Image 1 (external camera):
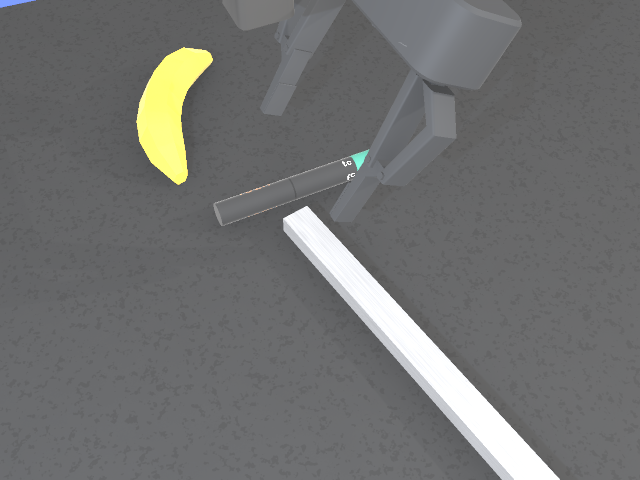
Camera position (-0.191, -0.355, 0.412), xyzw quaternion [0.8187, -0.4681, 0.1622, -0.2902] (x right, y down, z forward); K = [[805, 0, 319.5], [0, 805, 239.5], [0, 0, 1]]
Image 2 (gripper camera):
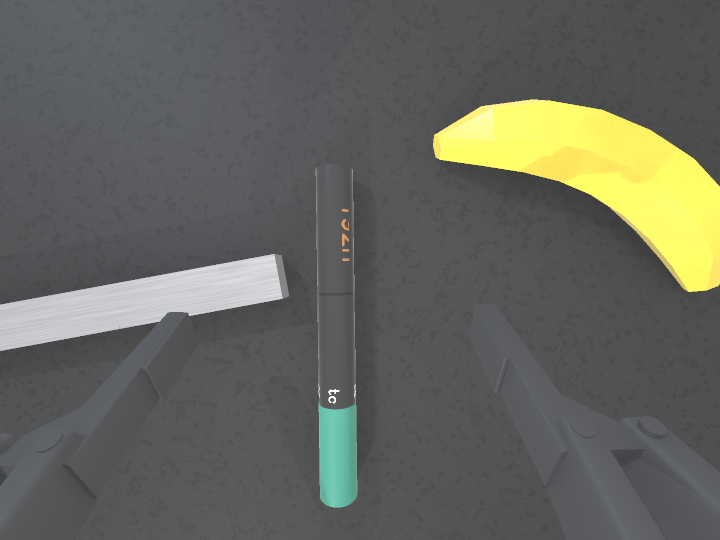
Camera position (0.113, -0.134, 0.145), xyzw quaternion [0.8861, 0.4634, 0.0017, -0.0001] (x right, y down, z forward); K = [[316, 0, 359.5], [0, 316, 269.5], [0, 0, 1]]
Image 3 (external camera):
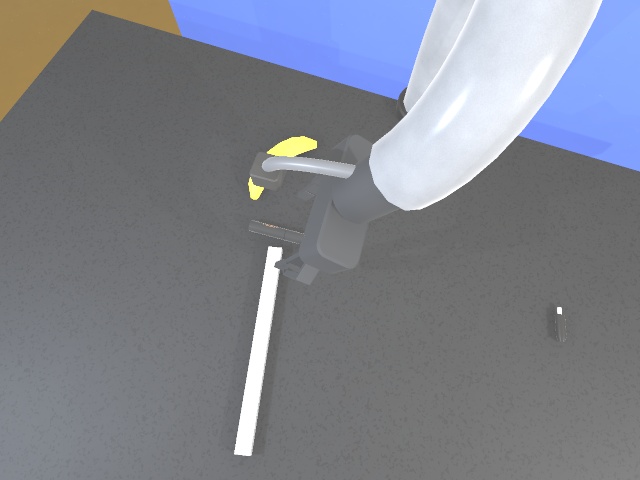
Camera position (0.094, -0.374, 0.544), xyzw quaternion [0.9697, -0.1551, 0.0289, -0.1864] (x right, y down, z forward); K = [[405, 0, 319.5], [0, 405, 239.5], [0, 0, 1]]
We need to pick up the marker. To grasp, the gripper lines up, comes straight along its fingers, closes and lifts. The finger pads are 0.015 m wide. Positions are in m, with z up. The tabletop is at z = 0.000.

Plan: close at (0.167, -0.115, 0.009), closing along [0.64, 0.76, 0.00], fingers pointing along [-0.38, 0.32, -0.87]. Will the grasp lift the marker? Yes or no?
No
